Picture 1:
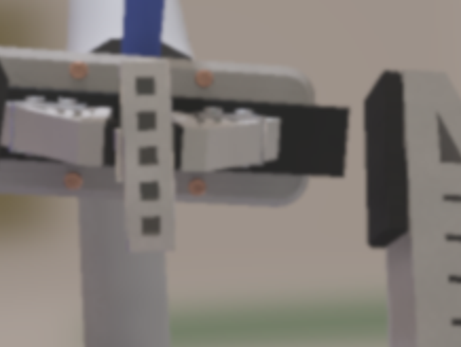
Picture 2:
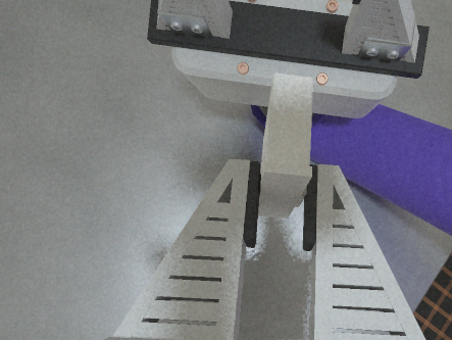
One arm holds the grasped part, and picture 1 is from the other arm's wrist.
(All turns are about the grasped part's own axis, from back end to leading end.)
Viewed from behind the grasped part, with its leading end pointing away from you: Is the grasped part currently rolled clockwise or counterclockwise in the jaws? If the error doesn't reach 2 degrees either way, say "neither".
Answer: clockwise
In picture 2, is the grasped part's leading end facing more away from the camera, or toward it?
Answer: away
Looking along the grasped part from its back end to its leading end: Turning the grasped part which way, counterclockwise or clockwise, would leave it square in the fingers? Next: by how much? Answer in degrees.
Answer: counterclockwise, 5.6 degrees
